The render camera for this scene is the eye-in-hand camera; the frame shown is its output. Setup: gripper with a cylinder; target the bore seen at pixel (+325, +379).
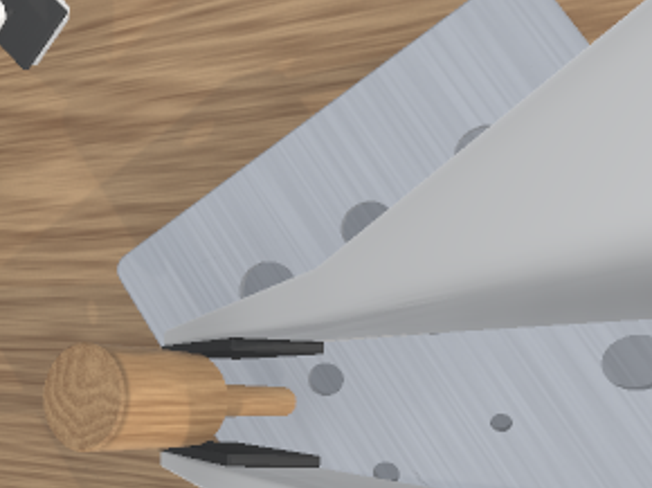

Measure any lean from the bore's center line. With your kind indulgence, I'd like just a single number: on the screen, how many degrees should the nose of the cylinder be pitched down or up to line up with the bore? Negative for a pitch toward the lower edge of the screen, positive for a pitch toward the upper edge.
+8°
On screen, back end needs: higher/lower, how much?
Lower, 8°
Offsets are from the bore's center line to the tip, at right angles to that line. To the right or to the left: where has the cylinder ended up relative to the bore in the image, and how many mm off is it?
To the left, 8.5 mm
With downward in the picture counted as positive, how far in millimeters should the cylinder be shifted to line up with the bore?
-5.6 mm
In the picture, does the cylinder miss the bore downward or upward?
It misses downward in the picture.
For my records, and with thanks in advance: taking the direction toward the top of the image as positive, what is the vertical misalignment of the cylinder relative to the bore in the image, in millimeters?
-5.6 mm
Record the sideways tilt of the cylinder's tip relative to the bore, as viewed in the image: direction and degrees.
Right, 17°
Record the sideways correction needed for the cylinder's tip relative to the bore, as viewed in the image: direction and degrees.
Left, 17°
